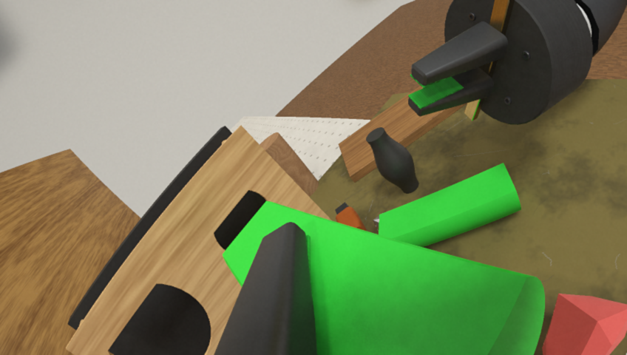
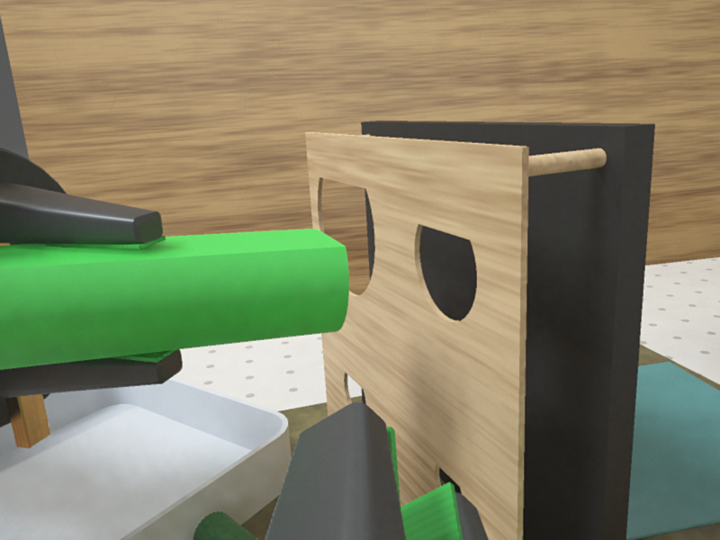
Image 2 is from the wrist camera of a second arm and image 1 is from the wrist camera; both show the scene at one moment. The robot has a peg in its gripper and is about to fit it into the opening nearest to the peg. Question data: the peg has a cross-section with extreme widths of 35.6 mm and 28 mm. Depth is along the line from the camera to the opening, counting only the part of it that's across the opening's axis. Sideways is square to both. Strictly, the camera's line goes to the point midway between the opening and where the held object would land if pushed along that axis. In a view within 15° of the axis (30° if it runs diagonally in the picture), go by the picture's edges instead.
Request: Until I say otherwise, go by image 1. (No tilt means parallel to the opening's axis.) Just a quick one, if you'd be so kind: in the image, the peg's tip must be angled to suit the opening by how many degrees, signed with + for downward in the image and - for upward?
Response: +4°

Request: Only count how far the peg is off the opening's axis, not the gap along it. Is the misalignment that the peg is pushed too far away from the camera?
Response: No

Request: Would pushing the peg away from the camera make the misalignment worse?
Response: No

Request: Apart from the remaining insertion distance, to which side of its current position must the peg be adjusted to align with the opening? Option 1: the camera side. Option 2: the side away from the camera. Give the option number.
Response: 2

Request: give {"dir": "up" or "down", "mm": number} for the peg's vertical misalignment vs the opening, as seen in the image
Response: {"dir": "down", "mm": 4.5}

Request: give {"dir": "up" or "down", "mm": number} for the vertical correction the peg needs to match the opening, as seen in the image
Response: {"dir": "up", "mm": 4.5}

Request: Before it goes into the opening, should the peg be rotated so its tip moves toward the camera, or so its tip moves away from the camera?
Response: It should be rotated so its tip moves toward the camera.

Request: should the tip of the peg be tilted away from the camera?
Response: no

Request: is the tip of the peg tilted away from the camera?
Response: yes
